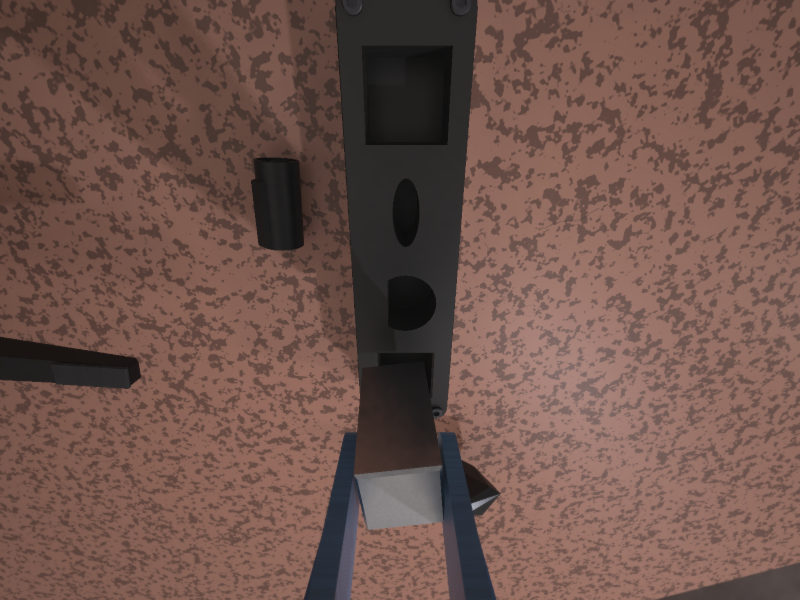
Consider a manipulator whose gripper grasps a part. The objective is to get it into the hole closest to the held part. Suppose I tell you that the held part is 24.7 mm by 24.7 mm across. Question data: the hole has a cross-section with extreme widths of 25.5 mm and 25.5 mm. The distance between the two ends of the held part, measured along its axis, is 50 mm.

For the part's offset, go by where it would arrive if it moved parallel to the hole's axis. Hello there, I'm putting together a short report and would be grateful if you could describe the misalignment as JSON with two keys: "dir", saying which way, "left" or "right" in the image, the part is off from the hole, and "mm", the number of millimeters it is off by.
{"dir": "left", "mm": 3.9}
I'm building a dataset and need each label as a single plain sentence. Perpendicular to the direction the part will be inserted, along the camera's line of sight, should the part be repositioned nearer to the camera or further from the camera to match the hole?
It should be repositioned further from the camera.
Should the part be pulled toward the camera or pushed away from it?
pushed
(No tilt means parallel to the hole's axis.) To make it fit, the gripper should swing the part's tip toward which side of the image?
Right
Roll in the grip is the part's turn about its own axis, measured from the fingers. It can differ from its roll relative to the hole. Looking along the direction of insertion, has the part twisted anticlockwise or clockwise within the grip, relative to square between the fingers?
anticlockwise
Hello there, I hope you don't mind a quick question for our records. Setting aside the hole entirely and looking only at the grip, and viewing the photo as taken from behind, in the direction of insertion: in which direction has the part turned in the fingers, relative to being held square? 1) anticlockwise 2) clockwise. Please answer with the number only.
1
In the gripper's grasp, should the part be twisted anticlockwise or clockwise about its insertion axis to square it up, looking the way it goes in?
Clockwise
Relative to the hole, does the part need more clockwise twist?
Yes.
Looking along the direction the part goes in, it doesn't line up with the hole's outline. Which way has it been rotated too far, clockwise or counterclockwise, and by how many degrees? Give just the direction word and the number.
counterclockwise 6
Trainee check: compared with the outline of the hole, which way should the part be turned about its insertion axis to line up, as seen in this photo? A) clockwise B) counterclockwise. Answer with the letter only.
A
